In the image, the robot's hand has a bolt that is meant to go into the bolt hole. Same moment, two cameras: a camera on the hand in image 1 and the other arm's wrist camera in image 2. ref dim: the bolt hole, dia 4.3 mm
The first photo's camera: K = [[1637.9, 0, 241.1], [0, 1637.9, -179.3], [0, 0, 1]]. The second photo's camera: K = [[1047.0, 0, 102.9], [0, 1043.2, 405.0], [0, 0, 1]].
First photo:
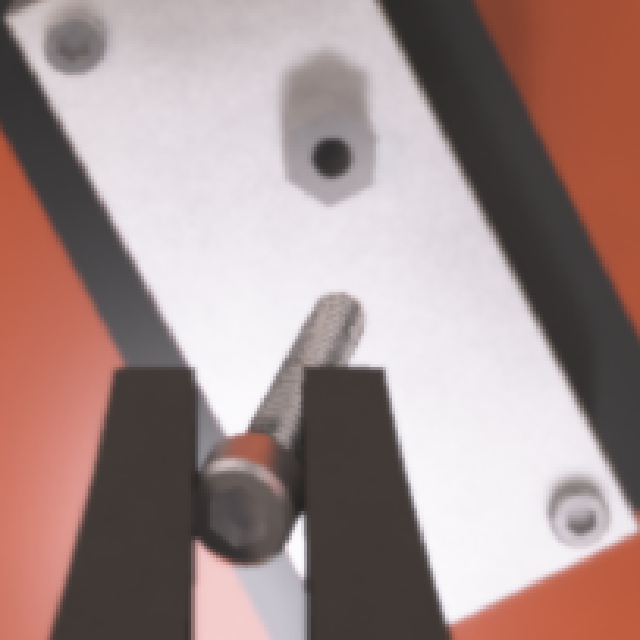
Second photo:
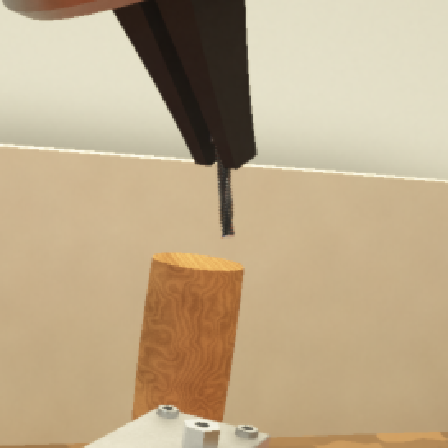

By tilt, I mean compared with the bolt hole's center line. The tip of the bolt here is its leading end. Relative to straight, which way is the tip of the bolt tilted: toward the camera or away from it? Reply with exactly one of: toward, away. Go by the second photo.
toward
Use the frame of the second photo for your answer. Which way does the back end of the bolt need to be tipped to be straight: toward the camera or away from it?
The back end needs to be tipped toward the camera.
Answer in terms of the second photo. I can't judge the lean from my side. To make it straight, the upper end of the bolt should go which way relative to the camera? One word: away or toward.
toward
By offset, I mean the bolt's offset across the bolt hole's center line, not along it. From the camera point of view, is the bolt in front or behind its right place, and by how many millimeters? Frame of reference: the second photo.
Behind, 5 mm
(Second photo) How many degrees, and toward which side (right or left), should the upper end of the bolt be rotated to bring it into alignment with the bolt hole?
11.8° to the right
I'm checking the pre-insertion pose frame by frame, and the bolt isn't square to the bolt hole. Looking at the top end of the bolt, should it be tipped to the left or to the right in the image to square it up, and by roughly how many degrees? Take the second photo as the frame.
To the right, about 11.8°
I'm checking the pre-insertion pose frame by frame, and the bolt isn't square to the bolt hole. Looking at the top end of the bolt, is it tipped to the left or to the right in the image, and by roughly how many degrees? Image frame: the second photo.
To the left, about 11.8°
